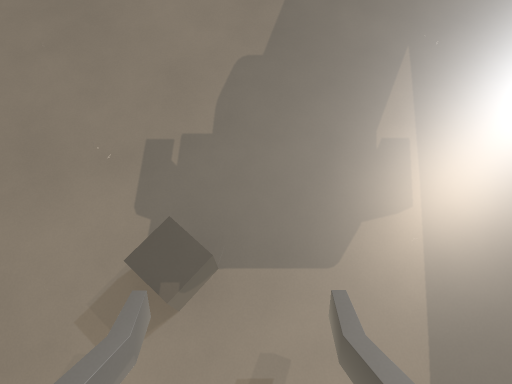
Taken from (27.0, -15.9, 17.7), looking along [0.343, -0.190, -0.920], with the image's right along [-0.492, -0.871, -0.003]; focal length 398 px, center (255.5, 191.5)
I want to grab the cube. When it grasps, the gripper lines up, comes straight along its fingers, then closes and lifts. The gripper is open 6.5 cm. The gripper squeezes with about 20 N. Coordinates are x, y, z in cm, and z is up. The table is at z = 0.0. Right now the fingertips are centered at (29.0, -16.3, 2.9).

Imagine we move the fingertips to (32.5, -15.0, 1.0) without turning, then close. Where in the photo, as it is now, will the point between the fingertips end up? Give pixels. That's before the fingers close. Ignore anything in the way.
(176, 250)

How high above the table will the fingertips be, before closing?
1.0 cm

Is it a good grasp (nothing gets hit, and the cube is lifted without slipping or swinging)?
Yes
